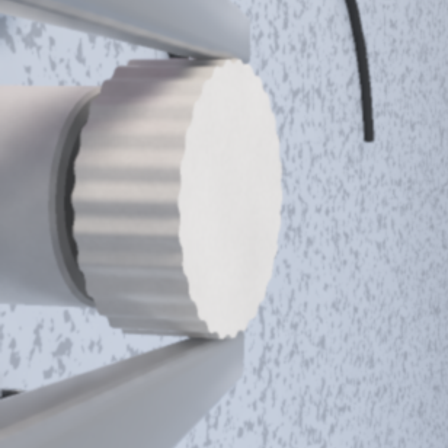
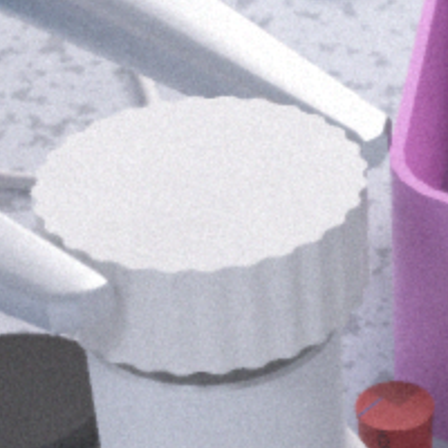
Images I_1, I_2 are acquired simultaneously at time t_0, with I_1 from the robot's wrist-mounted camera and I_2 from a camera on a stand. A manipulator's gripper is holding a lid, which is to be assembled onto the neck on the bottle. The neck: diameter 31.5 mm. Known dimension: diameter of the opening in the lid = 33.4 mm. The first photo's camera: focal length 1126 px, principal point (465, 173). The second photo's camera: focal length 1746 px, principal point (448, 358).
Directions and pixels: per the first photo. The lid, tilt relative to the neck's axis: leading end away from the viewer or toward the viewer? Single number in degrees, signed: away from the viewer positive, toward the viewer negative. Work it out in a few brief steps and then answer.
If it were straight, the lid would be seen about 64° from end-on
It's seen about 64° from end-on
Its rear end leans 64 - 64 = 0°
Final answer: 0
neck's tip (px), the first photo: (111, 197)
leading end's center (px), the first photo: (142, 196)
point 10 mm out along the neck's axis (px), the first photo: (177, 198)
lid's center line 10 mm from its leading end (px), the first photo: (209, 197)
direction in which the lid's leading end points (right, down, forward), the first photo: [-0.99, -0.02, 0.17]
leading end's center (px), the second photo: (210, 276)
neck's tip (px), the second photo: (212, 309)
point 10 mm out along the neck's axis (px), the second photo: (205, 241)
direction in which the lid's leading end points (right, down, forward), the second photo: [0.00, 0.79, 0.61]
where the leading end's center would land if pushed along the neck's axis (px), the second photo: (213, 308)
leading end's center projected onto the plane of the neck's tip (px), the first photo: (111, 195)
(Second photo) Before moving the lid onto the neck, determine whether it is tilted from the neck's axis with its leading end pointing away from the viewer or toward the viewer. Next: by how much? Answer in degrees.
0 degrees
